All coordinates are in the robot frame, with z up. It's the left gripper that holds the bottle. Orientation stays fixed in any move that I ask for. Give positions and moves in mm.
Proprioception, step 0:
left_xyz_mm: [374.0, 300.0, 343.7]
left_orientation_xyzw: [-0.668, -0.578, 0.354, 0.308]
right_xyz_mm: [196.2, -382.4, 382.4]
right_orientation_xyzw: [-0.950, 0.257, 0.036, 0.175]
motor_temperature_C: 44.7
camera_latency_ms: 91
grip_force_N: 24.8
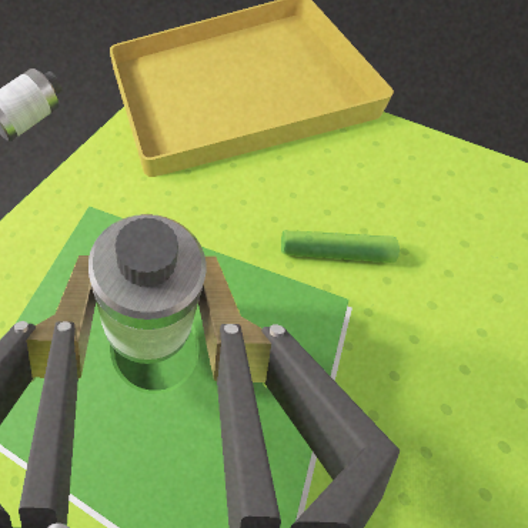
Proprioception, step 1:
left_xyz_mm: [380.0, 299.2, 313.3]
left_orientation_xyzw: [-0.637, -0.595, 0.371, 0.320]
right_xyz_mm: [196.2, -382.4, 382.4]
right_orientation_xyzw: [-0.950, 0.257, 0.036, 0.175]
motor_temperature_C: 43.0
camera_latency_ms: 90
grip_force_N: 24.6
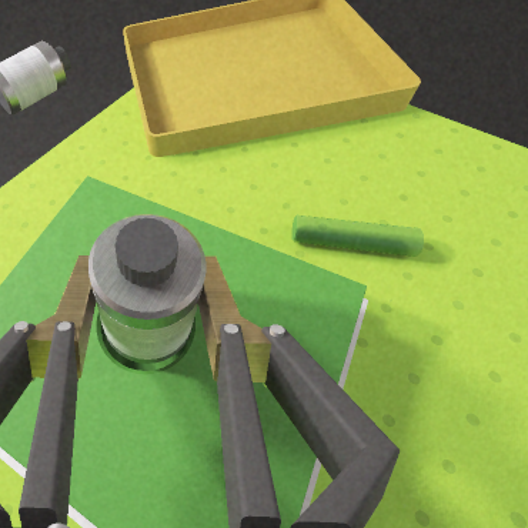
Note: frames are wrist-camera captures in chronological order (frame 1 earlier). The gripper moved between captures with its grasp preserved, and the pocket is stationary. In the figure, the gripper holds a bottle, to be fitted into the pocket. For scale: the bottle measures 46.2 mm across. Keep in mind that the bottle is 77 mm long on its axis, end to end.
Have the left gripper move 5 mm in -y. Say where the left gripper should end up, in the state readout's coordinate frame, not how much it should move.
[380.0, 294.2, 313.3]
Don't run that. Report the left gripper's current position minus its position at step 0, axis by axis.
[6.0, -0.8, -30.4]
